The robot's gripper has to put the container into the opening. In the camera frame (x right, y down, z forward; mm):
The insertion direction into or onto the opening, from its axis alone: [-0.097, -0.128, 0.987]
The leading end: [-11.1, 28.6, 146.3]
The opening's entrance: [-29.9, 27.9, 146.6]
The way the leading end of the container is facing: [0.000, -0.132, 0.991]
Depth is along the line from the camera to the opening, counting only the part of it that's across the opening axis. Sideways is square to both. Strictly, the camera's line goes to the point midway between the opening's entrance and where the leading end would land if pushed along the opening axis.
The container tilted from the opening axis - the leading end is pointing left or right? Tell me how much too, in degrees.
5.5° right

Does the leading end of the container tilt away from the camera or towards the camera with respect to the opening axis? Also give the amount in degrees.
1.0° towards

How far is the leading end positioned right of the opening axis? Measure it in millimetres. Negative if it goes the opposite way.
19
